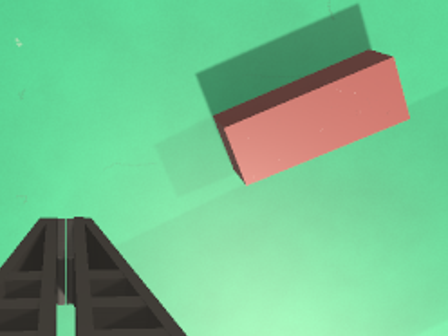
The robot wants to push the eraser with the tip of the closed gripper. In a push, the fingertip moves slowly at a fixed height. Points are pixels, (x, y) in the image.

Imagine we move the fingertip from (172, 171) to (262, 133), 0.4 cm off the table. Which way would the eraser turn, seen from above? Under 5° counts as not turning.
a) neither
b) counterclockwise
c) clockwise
a
